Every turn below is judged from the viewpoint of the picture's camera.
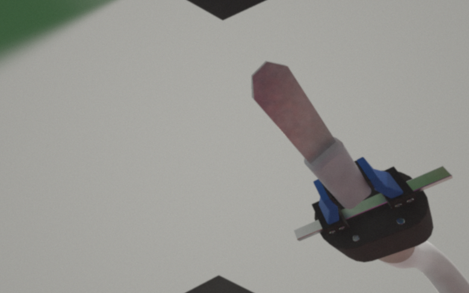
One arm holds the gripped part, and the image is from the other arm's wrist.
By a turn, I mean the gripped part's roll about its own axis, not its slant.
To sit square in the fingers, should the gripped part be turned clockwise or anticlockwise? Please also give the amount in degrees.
16.1° clockwise
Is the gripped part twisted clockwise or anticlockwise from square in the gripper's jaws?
anticlockwise
